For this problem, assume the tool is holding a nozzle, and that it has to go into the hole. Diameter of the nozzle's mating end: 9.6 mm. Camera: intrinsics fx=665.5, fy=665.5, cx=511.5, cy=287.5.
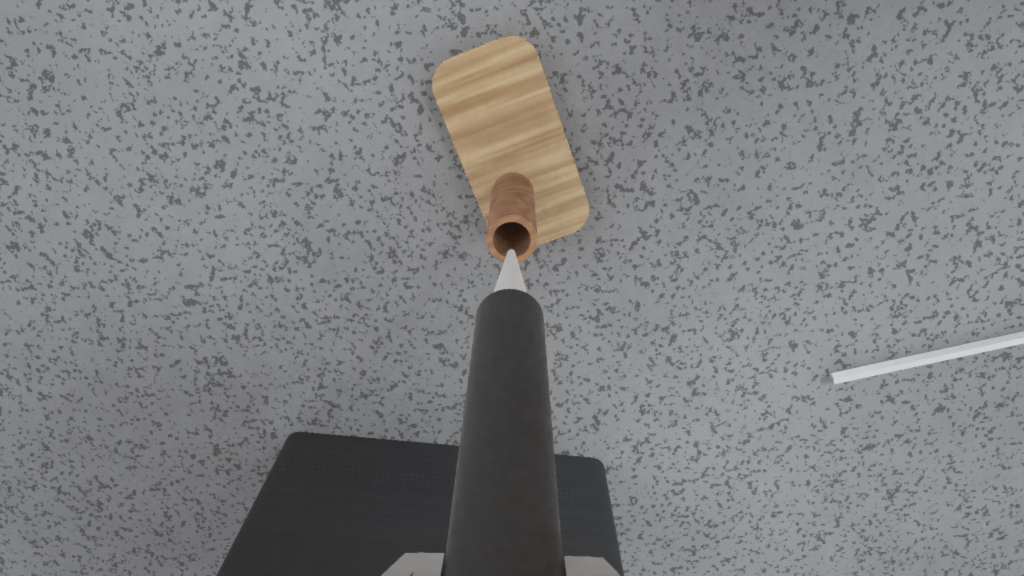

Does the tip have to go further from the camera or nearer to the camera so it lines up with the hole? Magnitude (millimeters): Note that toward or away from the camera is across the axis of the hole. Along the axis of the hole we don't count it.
0 mm

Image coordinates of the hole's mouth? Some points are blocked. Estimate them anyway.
x=511, y=239

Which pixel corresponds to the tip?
x=511, y=252

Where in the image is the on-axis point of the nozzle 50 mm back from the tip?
x=508, y=352

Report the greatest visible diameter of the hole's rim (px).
38 px

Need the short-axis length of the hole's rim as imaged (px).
36 px

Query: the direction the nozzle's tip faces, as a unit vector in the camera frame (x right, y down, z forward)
[0.01, -0.41, 0.91]

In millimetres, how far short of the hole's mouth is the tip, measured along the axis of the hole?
10 mm

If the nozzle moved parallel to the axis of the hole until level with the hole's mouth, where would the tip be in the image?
x=511, y=239
